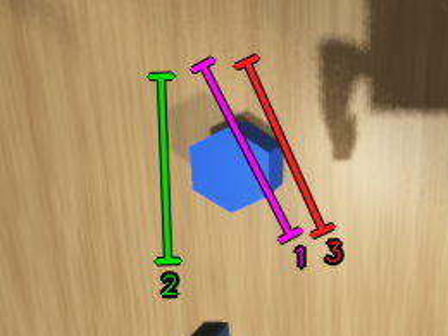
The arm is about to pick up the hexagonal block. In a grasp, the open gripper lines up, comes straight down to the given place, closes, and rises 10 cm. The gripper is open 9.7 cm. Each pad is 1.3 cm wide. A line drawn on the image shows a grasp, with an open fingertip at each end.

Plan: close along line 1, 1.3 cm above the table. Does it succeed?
Yes
